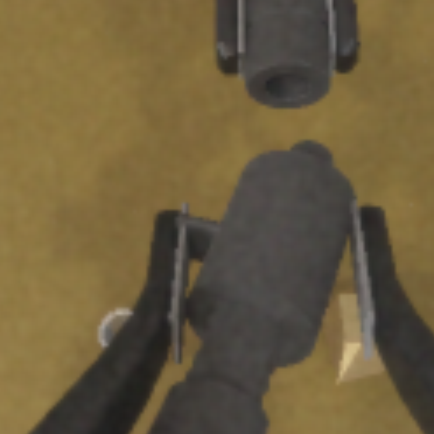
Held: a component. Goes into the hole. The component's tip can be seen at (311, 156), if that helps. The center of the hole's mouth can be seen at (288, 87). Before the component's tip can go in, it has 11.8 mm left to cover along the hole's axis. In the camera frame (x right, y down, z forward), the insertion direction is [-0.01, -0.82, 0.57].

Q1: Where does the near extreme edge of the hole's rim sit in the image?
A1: (287, 74)
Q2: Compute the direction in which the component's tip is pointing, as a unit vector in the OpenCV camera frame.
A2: [0.28, -0.60, 0.75]
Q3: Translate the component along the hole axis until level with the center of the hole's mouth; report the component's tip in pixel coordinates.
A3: (308, 92)
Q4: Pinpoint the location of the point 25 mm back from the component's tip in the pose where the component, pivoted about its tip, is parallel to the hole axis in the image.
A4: (318, 308)
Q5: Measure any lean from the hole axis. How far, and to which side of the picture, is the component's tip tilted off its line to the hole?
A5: 16° to the right
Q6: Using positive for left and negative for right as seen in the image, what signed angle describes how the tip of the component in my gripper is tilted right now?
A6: -16°
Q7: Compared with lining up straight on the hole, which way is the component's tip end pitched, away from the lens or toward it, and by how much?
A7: Away from the lens, 18°
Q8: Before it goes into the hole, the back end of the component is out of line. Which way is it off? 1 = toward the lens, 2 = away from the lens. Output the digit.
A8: 1
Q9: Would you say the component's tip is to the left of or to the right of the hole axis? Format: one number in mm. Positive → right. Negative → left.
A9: 3.2
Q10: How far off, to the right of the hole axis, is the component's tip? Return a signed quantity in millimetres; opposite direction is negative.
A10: 3.2
